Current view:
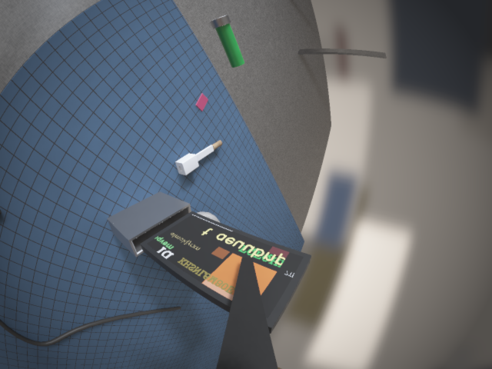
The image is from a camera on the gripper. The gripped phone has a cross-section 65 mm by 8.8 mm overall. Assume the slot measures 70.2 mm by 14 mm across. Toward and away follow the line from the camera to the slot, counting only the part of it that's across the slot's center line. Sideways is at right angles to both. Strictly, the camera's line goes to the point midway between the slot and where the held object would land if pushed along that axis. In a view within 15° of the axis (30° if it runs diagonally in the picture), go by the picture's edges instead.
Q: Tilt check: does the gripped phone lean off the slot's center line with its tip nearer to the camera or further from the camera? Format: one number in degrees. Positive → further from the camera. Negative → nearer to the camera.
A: 0

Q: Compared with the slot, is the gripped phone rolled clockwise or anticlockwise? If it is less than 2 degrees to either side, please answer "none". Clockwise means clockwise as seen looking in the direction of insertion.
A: none

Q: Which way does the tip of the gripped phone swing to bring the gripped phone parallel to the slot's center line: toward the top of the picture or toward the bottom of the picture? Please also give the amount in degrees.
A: 0 degrees

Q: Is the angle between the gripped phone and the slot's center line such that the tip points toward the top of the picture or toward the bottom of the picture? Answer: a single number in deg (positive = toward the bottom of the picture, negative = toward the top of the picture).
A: 0

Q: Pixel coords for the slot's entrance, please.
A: (164, 229)

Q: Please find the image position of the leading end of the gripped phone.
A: (168, 229)

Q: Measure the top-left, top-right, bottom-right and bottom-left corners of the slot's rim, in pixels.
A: (132, 241), (188, 207), (190, 218), (137, 253)

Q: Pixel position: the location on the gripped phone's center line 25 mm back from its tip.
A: (186, 240)

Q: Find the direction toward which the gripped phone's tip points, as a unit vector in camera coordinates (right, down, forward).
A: [-0.85, -0.20, 0.49]

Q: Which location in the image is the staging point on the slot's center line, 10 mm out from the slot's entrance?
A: (170, 232)

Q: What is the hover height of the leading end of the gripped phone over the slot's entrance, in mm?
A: 7.2

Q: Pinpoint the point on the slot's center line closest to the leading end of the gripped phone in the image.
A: (168, 231)

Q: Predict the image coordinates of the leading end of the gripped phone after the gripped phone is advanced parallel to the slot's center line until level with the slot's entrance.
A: (164, 227)

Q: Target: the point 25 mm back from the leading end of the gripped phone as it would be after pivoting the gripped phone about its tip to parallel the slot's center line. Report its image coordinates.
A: (186, 239)
